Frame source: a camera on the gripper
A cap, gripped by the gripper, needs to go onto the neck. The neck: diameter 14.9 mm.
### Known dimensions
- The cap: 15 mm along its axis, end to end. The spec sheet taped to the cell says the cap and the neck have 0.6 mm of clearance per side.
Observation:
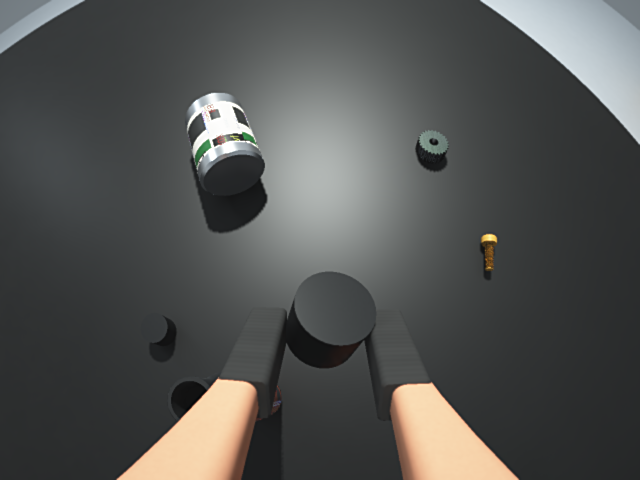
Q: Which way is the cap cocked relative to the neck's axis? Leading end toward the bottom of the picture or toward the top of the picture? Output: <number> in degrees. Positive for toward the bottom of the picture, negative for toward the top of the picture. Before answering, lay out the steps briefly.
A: Leading end at (321, 334)
10 mm back along its center line: (330, 316)
If it were straight, that would be at (320, 327)
The difference has a component of 11.6 px toward the top of the picture
At about 4.15 px/mm, that's 11.6 / 4.15 = 2.8 mm
Its tail end leans asin(2.8 / 10) = 16° that way, so its leading end points toward the bottom of the picture
Answer: 16
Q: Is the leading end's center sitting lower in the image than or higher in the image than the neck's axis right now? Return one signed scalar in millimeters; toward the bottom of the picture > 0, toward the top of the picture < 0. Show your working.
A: Leading end at (321, 334), neck at (190, 401)
Gap along the axis ≈ 5.1 mm
Pushed straight on, it lands at (321, 337)
Its miss has a component of 71.1 px toward the top of the picture
Scale that way ≈ 3.59 px/mm
Offset = 71.1 / 3.59 = 19.8 mm
Answer: -19.8
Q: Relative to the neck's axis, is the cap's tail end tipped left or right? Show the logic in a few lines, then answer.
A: Leading end at (321, 334)
10 mm back along its center line: (330, 316)
If it were straight, that would be at (320, 327)
The difference has a component of 10.1 px right
At about 4.26 px/mm, that's 10.1 / 4.26 = 2.4 mm
Its tail end leans asin(2.4 / 10) = 14° that way, so its leading end points left
Answer: Right
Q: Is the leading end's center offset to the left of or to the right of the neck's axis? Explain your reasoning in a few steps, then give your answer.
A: Leading end at (321, 334), neck at (190, 401)
Gap along the axis ≈ 5.1 mm
Pushed straight on, it lands at (321, 337)
Its miss has a component of 130.4 px right
Scale that way ≈ 3.59 px/mm
Offset = 130.4 / 3.59 = 36.3 mm
Answer: Right
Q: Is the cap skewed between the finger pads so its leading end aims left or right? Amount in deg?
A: Left, 13°
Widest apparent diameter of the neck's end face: 52 px
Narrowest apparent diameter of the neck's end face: 48 px
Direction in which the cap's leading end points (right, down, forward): [-0.23, 0.64, 0.74]
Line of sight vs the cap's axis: 29°
